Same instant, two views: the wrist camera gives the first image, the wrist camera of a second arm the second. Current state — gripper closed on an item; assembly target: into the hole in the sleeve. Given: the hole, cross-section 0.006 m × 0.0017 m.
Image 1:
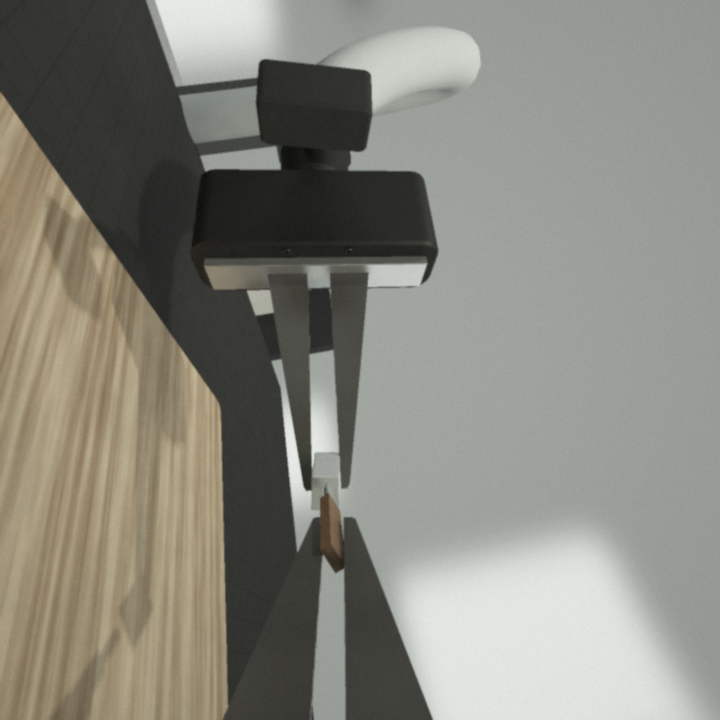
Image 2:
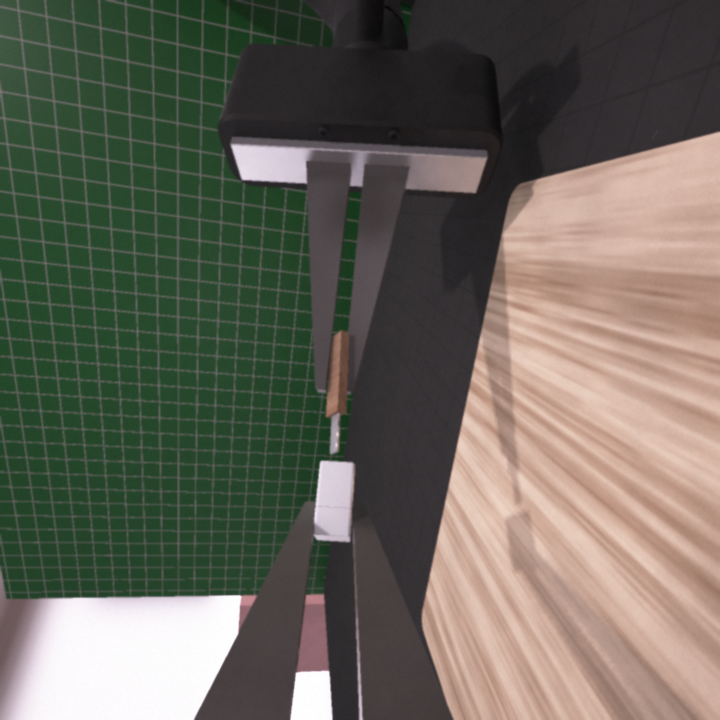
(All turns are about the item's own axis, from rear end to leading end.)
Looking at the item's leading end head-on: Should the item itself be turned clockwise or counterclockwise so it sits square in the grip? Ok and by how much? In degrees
31° counterclockwise
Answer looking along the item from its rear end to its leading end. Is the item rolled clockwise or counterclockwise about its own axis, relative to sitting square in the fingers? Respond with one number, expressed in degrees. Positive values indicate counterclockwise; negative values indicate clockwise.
+31
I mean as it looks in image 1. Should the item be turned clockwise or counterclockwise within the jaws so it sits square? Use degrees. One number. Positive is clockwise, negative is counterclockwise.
+31
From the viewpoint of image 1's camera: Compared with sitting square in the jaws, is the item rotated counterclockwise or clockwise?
Counterclockwise
